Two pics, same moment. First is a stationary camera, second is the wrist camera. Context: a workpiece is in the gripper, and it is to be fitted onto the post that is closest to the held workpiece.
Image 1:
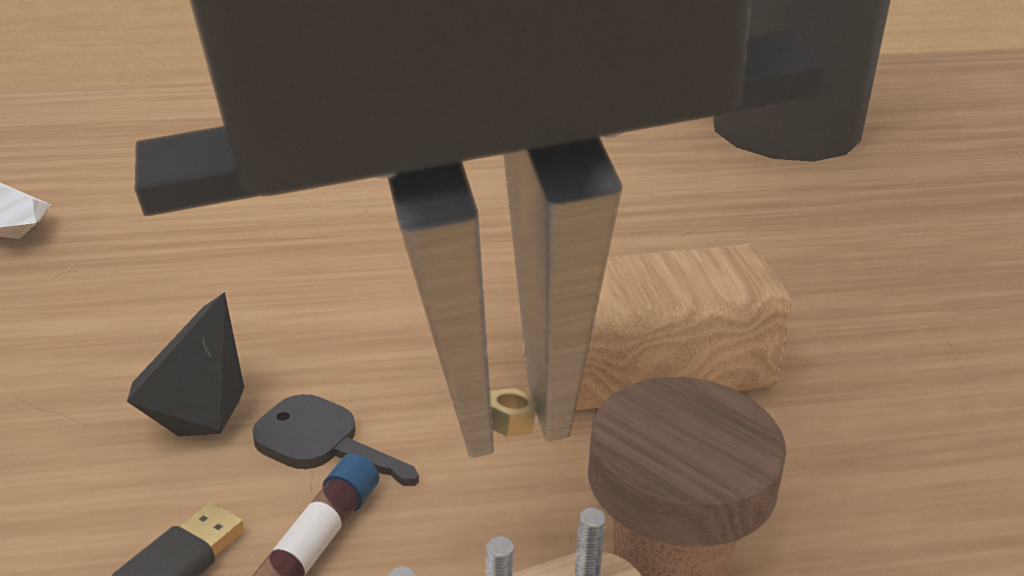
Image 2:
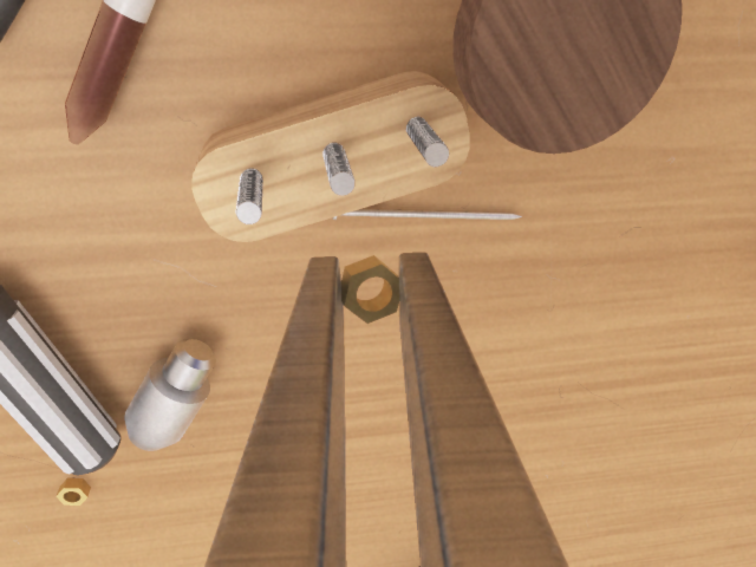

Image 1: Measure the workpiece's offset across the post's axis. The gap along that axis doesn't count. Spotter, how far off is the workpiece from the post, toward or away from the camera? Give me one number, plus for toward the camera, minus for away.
+4 mm
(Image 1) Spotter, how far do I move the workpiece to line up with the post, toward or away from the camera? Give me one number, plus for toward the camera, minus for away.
-4 mm
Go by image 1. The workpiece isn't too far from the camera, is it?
No, it isn't.
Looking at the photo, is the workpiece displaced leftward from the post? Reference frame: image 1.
No
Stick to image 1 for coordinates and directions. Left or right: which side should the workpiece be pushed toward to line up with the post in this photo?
left
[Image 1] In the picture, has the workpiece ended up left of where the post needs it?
No
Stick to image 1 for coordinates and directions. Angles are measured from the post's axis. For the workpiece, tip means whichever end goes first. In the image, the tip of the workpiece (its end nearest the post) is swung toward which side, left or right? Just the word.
left
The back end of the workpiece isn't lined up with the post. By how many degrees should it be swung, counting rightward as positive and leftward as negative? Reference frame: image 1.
-5.2°
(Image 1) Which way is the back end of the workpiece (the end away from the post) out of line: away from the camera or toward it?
Away from the camera
